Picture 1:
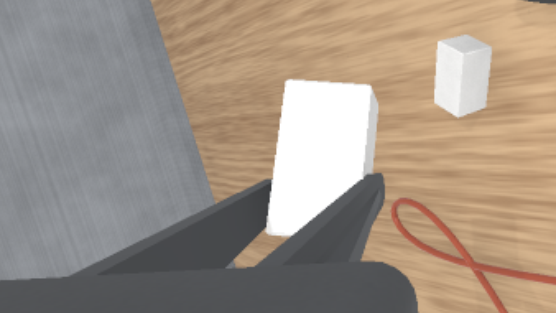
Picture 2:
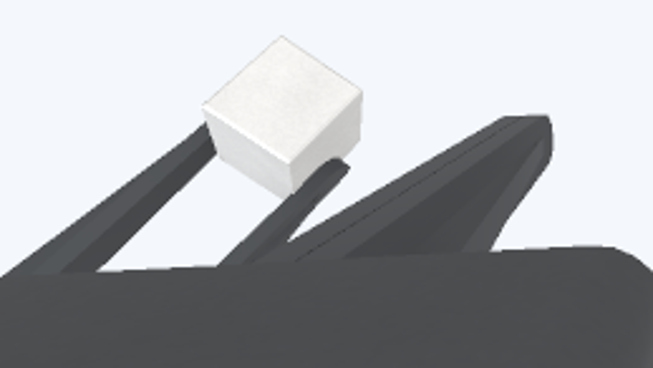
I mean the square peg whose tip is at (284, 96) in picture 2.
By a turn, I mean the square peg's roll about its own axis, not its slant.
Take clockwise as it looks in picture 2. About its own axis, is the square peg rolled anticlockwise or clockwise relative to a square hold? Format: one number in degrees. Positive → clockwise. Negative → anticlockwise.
-8
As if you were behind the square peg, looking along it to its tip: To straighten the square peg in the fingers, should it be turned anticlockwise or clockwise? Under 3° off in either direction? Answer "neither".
Anticlockwise
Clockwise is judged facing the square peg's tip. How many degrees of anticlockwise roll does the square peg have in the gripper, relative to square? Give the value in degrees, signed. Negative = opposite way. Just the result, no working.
8
